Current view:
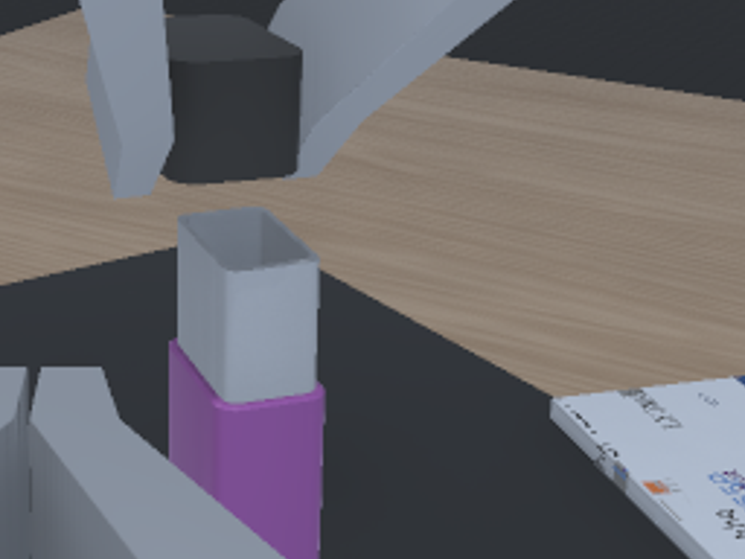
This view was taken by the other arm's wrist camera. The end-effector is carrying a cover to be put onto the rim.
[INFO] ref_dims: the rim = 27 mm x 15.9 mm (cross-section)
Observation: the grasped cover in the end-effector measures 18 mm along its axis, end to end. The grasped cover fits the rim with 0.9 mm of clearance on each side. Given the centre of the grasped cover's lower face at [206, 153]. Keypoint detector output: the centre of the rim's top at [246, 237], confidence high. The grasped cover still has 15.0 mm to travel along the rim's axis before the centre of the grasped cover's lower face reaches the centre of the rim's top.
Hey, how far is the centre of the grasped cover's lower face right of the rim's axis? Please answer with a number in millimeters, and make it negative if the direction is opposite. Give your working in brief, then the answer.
Leading end at [206, 153], rim at [246, 237]
Gap along the axis ≈ 15.0 mm
Pushed straight on, it lands at [206, 242]
Its miss has a component of 40.0 px left
Scale that way ≈ 6.26 px/mm
Offset = 40.0 / 6.26 = 6.4 mm
Final answer: -6.4
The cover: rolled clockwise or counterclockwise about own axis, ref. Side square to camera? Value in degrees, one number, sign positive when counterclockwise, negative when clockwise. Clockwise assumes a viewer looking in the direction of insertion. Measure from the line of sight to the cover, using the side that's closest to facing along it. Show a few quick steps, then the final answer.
Across its leading end, its midline runs from [141, 158] to [269, 147]
Square to the camera, that would run from [138, 151] to [274, 154]
So it's rolled about 19° counterclockwise
Final answer: 19
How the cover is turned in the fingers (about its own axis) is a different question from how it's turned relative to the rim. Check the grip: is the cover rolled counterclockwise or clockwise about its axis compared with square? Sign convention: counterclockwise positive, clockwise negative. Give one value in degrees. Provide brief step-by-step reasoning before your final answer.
Across its leading end, its midline runs from [141, 158] to [269, 147]
Square in the fingers, that would run from [141, 158] to [269, 147]
So it's rolled about 0°
Final answer: 0
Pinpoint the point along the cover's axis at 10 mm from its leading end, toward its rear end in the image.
[207, 90]
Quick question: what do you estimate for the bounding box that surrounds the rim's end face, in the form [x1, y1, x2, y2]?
[173, 205, 324, 273]
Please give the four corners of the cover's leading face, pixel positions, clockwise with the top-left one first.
[112, 131], [235, 122], [308, 176], [173, 187]
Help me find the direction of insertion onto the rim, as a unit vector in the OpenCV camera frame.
[0.01, 0.92, 0.40]
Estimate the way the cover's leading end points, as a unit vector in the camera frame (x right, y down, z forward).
[-0.01, 0.93, 0.36]
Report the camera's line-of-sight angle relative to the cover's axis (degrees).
74
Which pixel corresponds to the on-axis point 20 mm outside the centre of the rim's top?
[247, 117]
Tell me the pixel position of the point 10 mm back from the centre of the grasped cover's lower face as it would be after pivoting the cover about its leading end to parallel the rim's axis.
[206, 90]
